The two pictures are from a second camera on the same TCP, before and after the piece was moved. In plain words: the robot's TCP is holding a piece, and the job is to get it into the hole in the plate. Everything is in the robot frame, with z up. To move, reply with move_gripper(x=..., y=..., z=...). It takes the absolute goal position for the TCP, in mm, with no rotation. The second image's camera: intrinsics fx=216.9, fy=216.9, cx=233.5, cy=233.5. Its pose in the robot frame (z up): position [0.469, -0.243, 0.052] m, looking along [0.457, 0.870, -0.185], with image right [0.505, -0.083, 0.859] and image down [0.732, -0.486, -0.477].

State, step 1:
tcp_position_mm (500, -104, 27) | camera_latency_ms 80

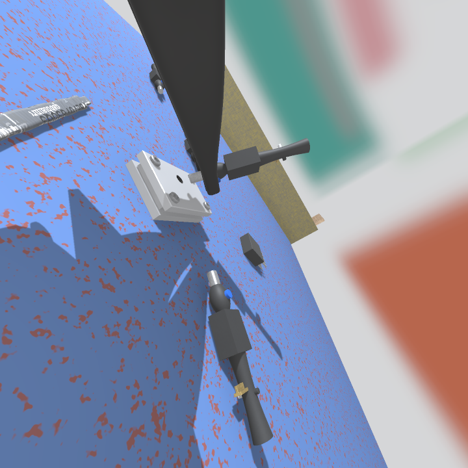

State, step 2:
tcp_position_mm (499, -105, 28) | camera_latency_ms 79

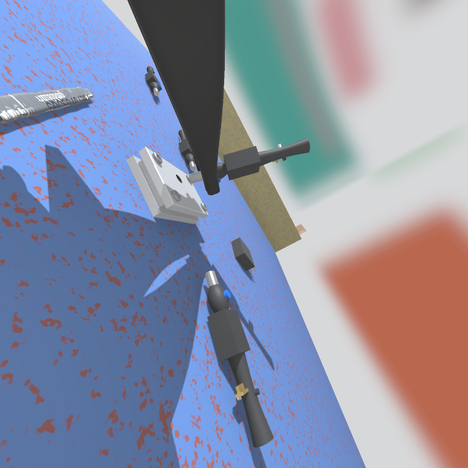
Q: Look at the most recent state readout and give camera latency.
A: 79 ms
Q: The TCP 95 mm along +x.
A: move_gripper(x=594, y=-105, z=28)
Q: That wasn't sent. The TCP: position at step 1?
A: (500, -104, 27)
